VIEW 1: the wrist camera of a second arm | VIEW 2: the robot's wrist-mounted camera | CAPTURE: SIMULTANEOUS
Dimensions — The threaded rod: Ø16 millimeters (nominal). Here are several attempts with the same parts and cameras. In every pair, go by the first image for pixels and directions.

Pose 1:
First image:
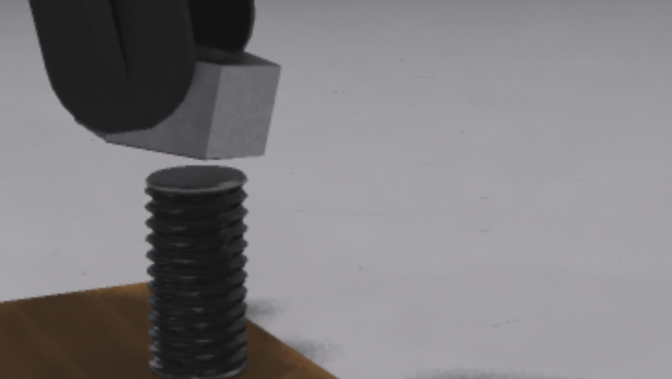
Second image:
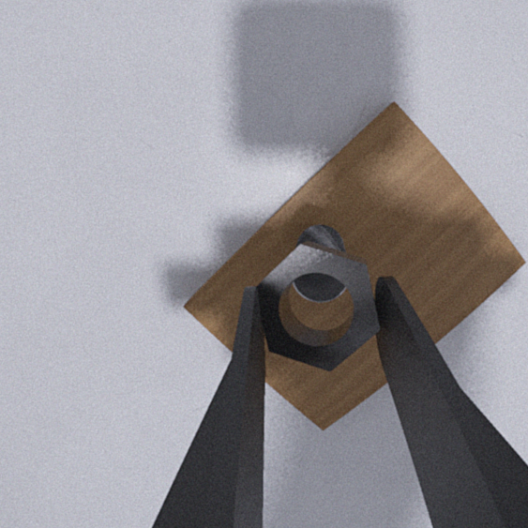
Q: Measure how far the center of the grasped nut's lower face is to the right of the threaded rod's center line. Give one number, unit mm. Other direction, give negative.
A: -4.2

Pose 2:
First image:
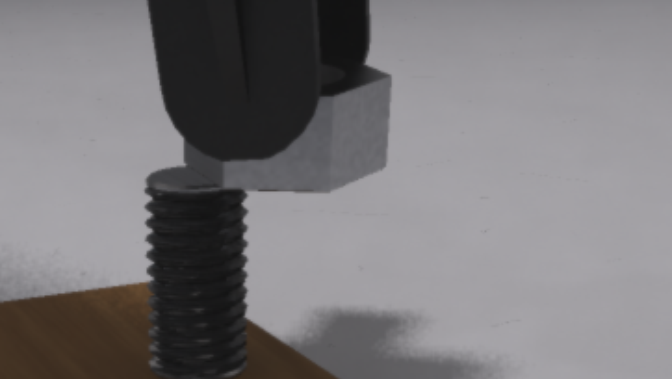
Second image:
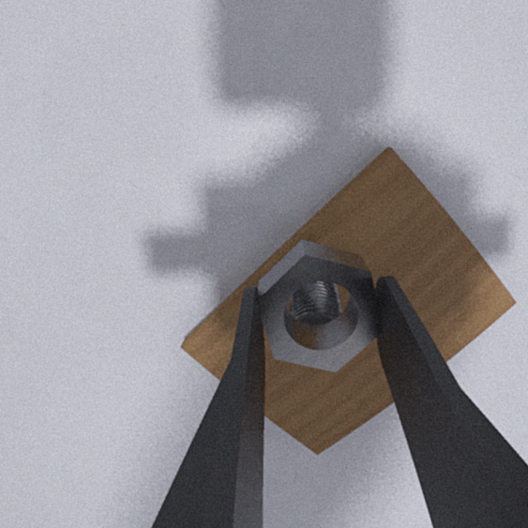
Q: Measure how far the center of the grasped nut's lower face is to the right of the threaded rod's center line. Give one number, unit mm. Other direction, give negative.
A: 13.1
